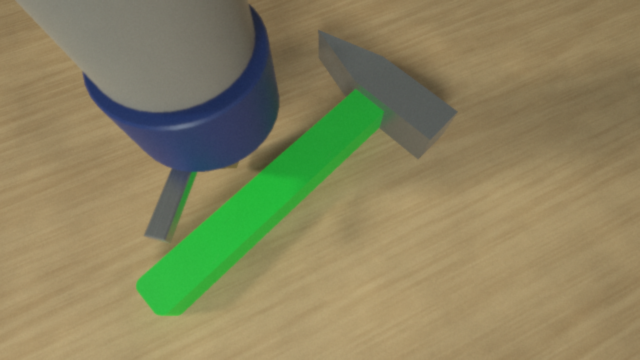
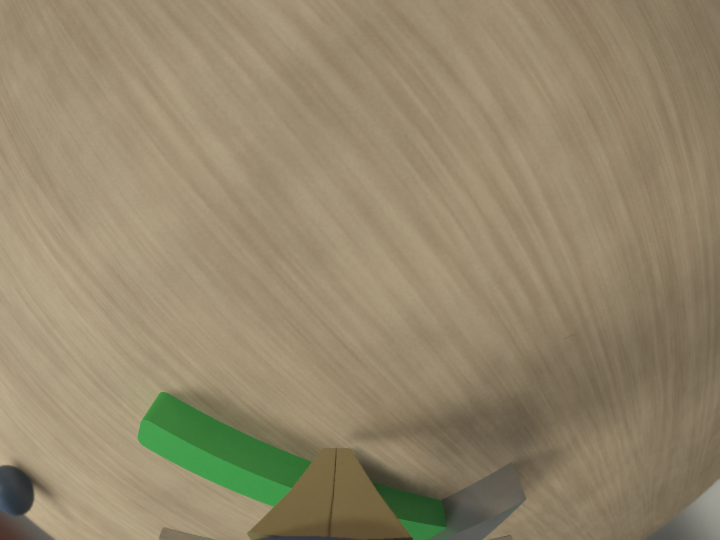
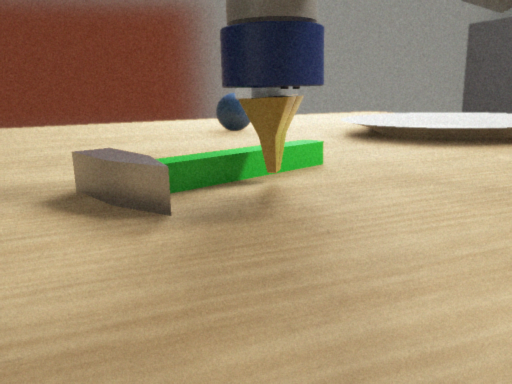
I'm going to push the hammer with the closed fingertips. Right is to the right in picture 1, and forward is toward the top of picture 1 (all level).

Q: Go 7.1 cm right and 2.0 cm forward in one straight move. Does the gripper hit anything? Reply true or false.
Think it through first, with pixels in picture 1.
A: Path of the gripper's tip: [235, 159] to [356, 128]
Height above the table: 0.7 cm to 0.7 cm
After 2.7 cm, a finger hits the hammer at [279, 155].
Answer: true
